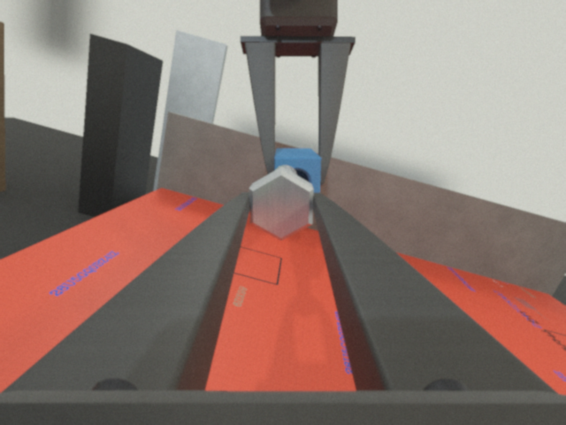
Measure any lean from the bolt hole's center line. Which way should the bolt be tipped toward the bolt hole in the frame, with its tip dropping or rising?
rising
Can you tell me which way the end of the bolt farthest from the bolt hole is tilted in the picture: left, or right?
Left
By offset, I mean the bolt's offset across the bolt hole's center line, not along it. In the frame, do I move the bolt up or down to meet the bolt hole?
down
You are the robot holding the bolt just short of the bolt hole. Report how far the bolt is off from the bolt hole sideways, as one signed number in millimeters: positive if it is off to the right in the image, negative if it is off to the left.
-10.1 mm
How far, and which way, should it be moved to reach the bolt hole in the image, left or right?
10.1 mm right
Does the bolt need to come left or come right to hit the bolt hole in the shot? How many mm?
Right, 10.1 mm
